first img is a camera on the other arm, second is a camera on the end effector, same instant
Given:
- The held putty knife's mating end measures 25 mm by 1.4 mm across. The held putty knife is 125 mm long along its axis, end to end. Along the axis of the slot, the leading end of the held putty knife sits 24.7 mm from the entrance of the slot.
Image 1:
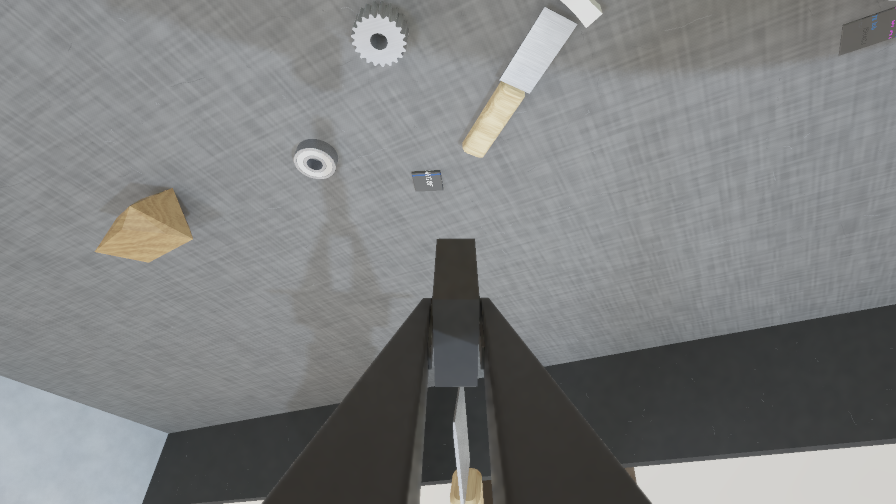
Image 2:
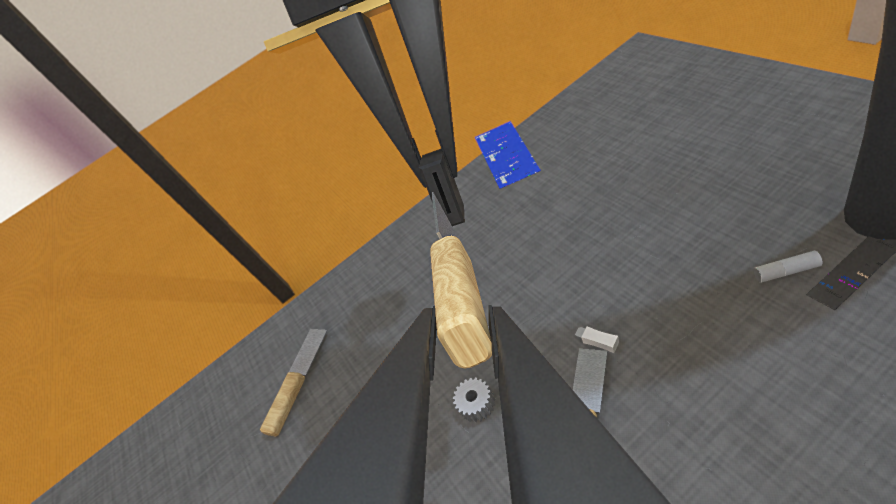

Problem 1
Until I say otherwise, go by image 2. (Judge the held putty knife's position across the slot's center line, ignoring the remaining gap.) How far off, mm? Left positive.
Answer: -1.7 mm
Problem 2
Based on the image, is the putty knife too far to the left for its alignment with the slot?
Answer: No
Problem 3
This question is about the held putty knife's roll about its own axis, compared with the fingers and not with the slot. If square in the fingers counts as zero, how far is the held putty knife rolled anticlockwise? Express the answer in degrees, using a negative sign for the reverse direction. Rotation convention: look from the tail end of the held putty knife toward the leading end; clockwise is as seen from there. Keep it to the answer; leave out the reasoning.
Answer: 25
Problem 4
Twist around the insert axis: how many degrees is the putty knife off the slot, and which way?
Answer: 7°, counterclockwise
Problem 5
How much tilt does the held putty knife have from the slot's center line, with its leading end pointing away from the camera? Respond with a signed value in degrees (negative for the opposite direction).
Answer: -1
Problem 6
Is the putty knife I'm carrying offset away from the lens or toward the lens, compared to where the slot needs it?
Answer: It's offset away from the lens.
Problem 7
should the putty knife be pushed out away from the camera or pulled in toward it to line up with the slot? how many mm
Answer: pulled in toward the camera, 3.2 mm
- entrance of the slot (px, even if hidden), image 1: [457, 354]
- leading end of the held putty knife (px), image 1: [457, 396]
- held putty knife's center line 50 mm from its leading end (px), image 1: [464, 473]
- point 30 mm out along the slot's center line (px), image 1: [457, 413]
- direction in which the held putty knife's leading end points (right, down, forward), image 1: [-0.07, -0.84, -0.53]
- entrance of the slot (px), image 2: [441, 193]
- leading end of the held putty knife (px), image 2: [443, 211]
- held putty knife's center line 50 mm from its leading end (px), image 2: [449, 248]
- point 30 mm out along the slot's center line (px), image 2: [440, 208]
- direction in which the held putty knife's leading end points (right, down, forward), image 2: [-0.08, -0.42, 0.91]
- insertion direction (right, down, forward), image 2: [0.00, -0.39, 0.92]
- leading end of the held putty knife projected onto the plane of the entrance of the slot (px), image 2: [444, 198]
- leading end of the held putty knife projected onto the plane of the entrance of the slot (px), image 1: [457, 348]
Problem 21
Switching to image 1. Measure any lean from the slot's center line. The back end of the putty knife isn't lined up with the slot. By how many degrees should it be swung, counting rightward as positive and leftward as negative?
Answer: -4°
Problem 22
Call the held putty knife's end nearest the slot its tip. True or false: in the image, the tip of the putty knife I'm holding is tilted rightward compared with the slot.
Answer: False
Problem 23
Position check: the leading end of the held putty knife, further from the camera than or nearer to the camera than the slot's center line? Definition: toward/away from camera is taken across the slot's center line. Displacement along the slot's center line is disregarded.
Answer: further
